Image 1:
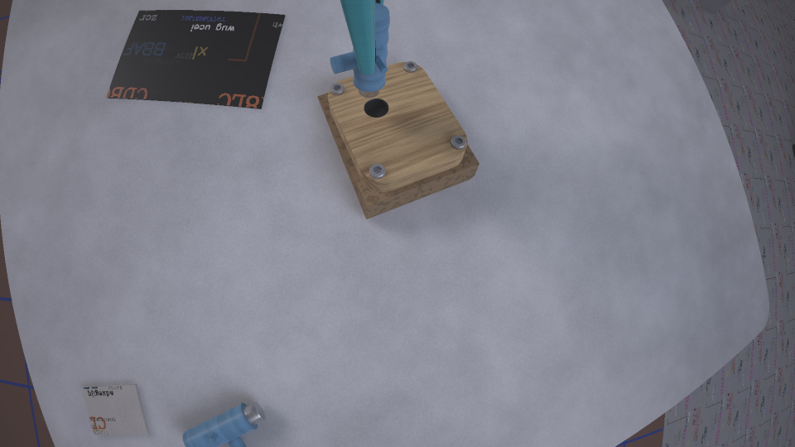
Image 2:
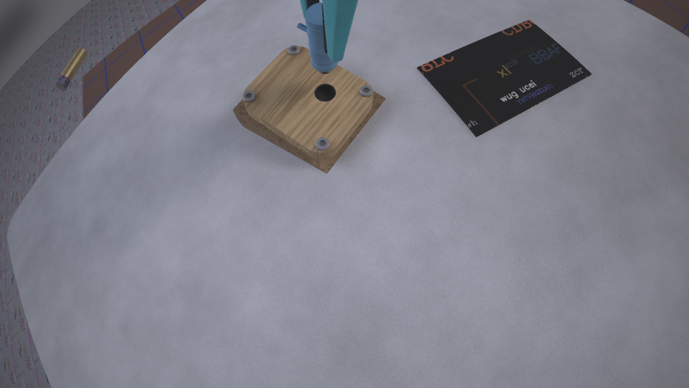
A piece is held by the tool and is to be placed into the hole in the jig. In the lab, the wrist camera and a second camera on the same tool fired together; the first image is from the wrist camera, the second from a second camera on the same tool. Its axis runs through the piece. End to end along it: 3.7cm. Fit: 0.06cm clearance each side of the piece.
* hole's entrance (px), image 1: [376, 107]
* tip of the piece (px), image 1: [369, 90]
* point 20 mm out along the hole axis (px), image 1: [376, 75]
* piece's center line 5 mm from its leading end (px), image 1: [369, 81]
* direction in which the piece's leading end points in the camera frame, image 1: [-0.06, 0.45, 0.89]
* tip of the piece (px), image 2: [325, 66]
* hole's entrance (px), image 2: [325, 92]
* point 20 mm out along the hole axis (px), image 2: [323, 68]
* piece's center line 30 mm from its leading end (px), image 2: [322, 25]
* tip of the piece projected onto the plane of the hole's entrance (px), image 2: [326, 85]
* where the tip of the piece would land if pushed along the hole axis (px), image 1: [369, 114]
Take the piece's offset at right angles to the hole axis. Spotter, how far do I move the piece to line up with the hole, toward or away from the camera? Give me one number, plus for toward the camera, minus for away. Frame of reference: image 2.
+4.5 mm
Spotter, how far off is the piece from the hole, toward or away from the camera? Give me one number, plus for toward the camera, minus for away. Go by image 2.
-4.5 mm
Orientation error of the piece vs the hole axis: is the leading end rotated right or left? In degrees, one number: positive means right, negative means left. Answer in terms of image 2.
0
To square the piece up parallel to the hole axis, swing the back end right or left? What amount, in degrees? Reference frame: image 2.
0°
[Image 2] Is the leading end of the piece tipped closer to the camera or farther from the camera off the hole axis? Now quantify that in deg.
farther, 4°
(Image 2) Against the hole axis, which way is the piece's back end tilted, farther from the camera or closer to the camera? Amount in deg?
closer, 4°
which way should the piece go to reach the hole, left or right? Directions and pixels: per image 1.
right
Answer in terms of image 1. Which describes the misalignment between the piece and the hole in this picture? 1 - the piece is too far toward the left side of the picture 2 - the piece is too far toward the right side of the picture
1
